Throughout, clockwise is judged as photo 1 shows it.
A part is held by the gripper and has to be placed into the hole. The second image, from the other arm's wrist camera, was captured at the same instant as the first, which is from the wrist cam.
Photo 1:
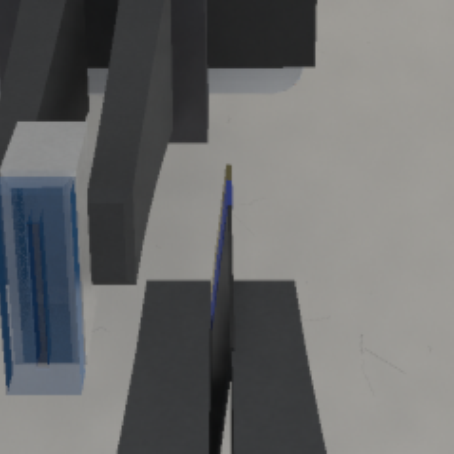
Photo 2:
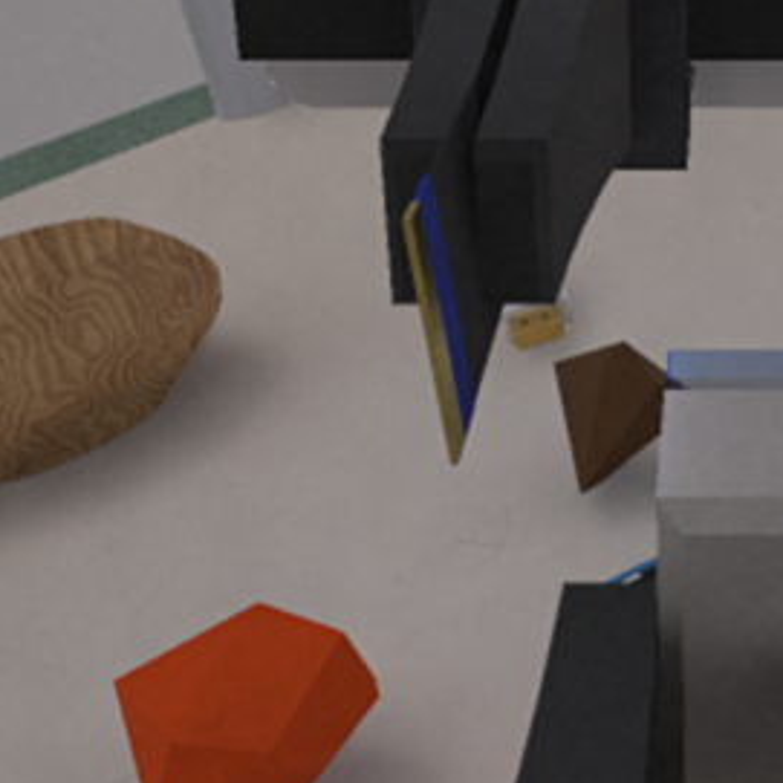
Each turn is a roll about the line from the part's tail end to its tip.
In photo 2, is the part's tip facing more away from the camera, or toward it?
toward
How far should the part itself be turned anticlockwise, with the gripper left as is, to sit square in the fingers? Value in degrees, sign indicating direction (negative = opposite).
6
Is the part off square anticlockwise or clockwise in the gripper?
clockwise
